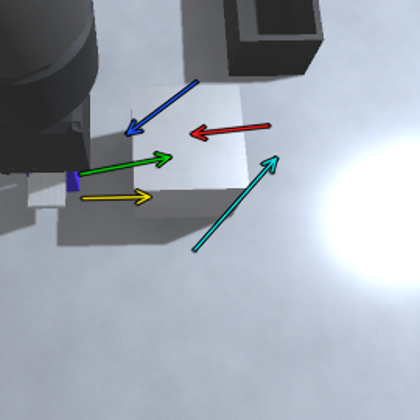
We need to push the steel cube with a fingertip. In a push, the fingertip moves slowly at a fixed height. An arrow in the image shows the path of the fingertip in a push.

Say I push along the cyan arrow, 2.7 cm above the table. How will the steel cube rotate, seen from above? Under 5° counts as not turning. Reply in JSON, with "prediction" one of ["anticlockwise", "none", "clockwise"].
{"prediction": "anticlockwise"}
